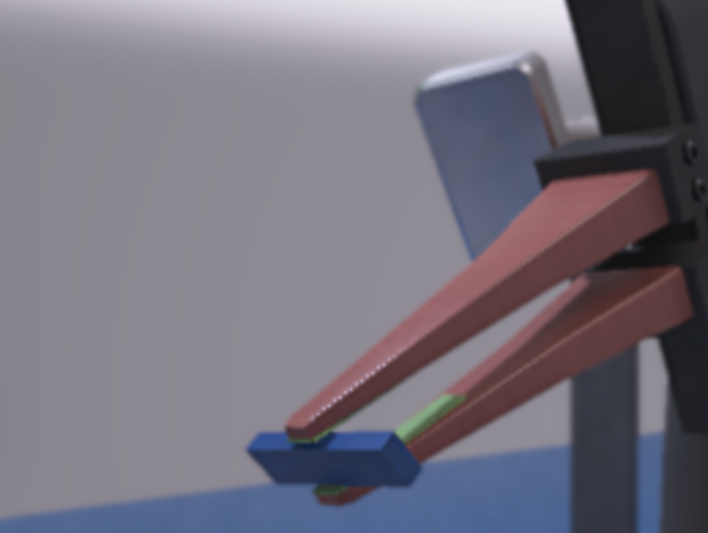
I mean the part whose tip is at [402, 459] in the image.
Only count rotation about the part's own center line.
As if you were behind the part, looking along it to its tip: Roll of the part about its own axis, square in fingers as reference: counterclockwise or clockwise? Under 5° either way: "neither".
clockwise
